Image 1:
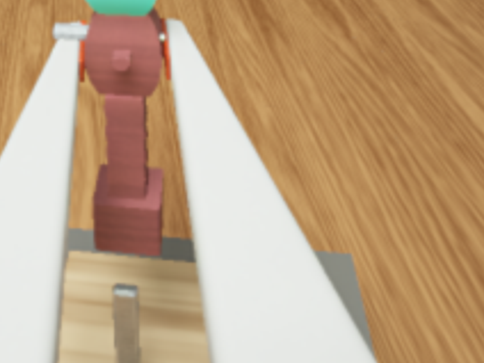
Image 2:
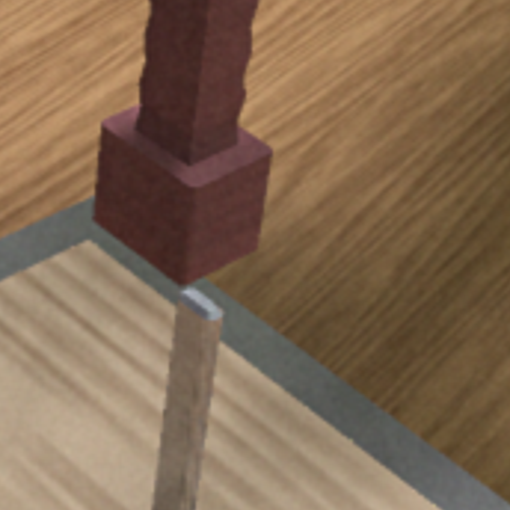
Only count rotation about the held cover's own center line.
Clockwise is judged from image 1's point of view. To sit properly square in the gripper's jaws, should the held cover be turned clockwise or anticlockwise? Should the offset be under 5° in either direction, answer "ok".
Anticlockwise
